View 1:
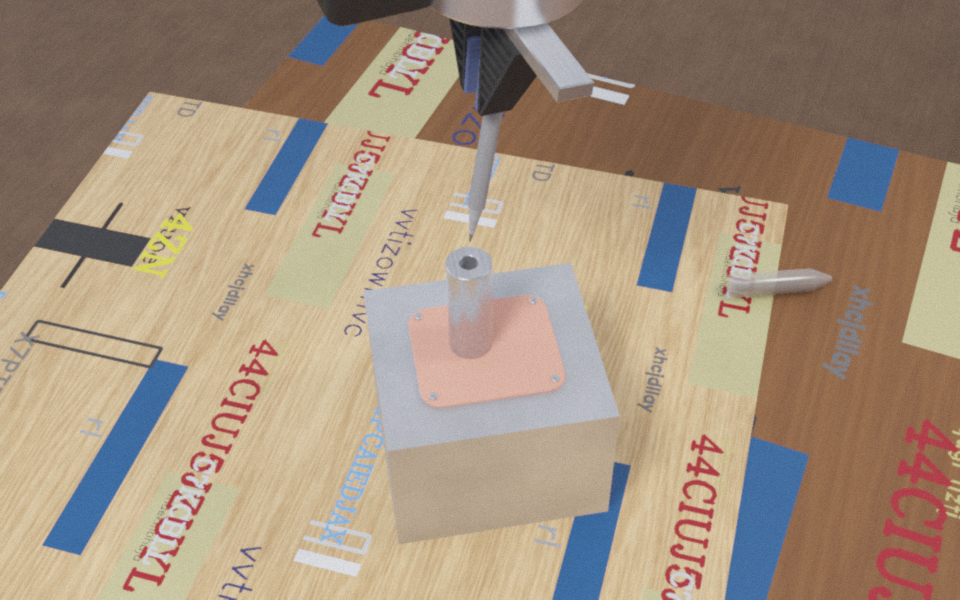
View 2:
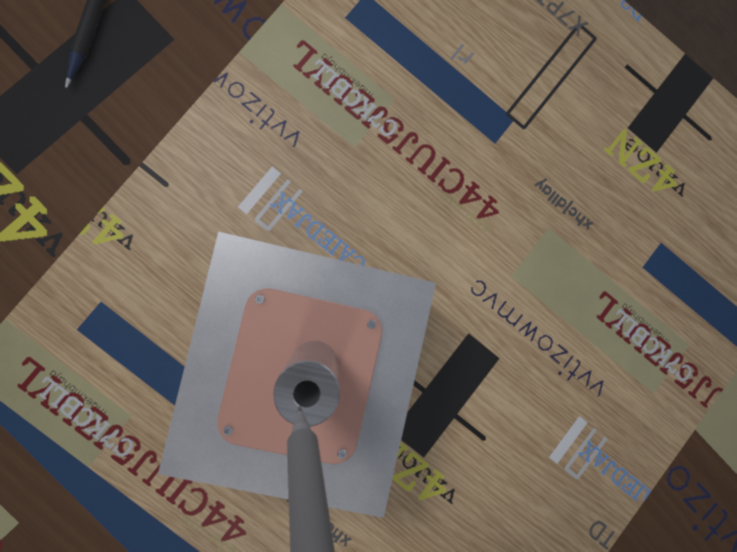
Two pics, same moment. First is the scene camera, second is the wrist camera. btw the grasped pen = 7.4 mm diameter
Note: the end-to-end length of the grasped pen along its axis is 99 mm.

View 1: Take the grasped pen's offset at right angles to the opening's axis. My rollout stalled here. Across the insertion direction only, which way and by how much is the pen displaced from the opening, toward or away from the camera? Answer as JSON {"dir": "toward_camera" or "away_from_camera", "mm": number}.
{"dir": "toward_camera", "mm": 1.0}
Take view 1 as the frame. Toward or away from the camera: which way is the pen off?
Toward the camera
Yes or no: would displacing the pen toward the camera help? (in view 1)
No
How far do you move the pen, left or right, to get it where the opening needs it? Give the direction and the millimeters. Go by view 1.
0.8 mm left
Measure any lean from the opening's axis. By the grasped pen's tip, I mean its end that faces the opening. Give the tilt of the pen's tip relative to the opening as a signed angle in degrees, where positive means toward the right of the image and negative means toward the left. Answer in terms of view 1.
-10°
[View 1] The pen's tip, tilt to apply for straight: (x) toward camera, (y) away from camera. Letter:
y
